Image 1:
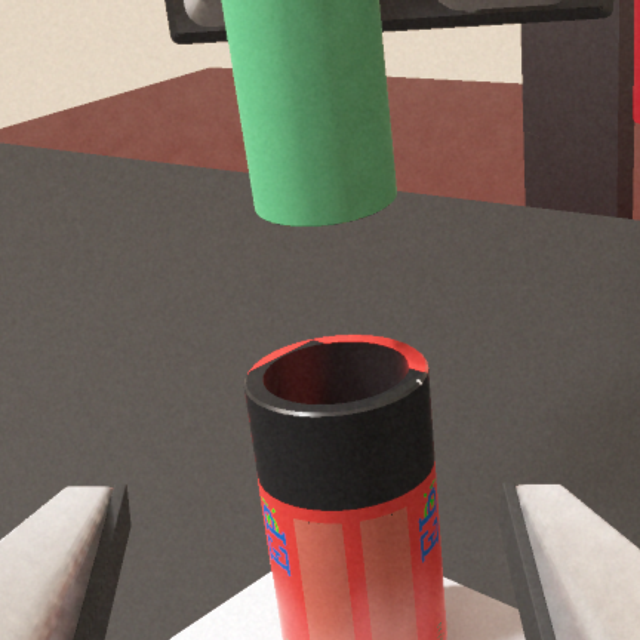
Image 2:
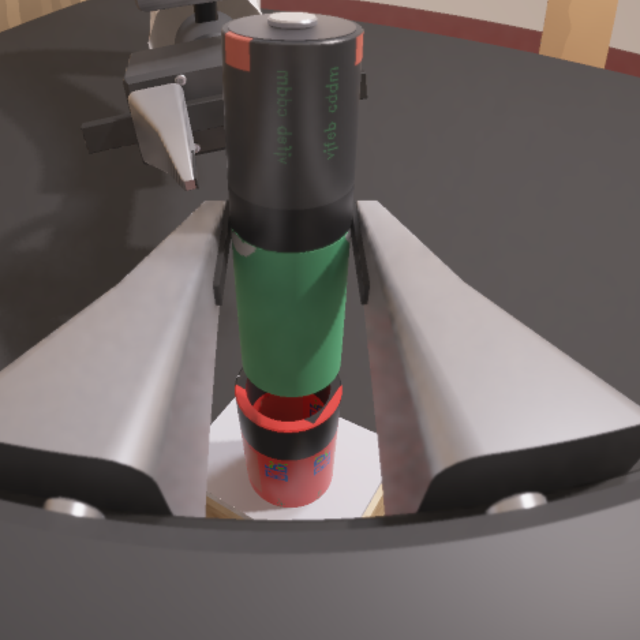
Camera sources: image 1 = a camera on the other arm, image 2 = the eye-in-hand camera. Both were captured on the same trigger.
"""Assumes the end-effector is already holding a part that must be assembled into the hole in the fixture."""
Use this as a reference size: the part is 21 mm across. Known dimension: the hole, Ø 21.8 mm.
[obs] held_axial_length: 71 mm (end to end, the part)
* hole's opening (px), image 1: (335, 371)
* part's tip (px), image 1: (326, 201)
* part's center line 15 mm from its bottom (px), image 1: (313, 100)
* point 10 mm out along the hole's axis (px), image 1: (328, 308)
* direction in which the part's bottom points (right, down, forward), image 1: [0.10, 0.86, 0.50]
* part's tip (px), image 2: (291, 360)
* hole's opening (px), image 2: (288, 386)
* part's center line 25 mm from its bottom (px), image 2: (291, 270)
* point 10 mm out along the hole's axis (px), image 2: (287, 363)
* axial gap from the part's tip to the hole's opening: 23.1 mm
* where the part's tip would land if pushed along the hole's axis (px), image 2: (292, 416)
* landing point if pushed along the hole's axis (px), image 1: (341, 345)
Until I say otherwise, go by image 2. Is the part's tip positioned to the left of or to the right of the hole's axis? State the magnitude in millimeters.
0.9 mm right
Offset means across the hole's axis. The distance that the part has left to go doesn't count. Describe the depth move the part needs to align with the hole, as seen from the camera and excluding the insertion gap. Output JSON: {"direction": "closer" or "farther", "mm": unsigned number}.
{"direction": "farther", "mm": 9.4}
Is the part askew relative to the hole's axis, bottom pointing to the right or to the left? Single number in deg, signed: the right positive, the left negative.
0
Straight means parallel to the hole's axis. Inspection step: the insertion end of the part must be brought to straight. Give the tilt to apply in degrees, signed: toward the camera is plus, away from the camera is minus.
-4°
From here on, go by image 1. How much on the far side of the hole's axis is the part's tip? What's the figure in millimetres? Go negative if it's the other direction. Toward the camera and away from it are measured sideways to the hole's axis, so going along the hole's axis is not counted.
9.4
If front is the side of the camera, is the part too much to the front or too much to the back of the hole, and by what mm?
Too much to the back, 9.4 mm.
